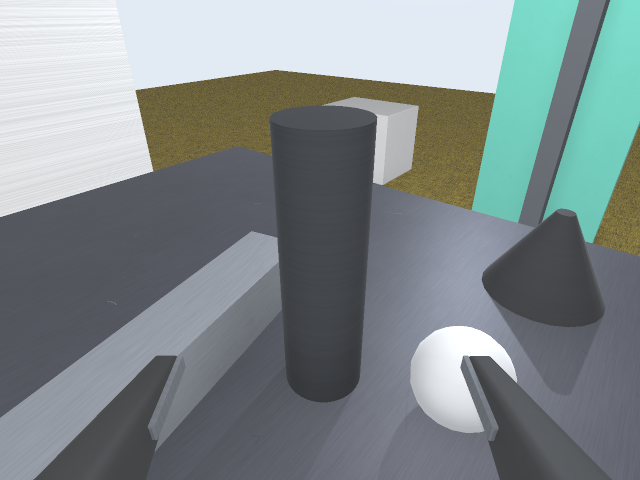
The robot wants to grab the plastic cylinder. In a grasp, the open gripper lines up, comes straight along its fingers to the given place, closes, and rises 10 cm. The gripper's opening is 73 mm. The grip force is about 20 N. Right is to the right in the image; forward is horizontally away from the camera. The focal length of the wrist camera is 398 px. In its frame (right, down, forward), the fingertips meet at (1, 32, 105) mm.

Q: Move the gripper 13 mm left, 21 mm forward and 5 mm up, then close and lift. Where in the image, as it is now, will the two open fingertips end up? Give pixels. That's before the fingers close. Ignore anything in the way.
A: (160, 297) and (400, 297)

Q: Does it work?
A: No
